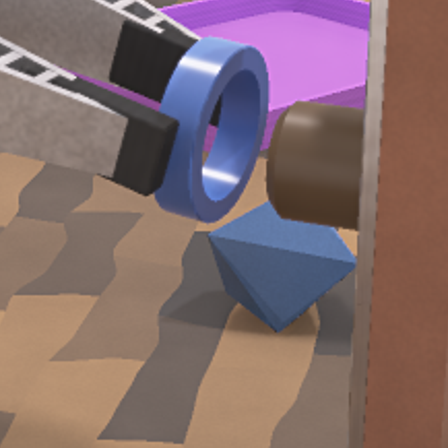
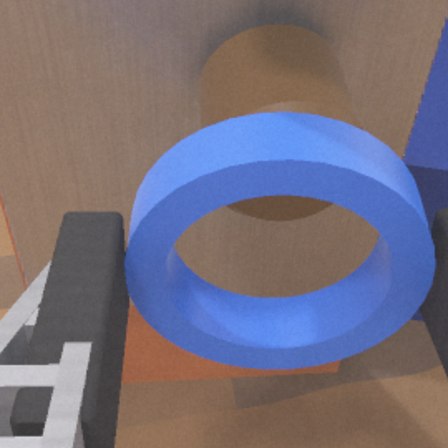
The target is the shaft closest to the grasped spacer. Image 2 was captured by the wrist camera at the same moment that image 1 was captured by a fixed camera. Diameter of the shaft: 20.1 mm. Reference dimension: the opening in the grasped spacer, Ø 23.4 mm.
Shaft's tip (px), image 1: [280, 158]
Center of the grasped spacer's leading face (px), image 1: [232, 135]
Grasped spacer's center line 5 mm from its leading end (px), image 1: [206, 128]
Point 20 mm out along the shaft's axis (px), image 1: [169, 141]
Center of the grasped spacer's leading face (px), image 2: [274, 229]
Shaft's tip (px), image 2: [288, 176]
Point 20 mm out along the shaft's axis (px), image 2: [317, 313]
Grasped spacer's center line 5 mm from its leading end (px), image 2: [276, 262]
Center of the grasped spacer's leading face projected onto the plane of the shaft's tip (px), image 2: [263, 167]
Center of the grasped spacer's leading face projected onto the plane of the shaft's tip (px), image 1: [286, 142]
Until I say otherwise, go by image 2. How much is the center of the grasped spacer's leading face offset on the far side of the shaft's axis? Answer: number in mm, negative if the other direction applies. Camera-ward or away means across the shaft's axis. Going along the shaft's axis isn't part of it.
-2.4
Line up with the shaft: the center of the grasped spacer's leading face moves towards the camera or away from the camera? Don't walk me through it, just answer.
Away
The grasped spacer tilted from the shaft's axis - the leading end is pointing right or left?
Right
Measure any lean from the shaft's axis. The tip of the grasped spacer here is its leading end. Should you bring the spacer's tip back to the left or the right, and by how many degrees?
The left, 5°
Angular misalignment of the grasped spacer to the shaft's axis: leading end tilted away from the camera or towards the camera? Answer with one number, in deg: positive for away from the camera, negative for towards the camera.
+6
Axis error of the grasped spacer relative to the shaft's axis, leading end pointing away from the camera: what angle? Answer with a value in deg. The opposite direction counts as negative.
+6
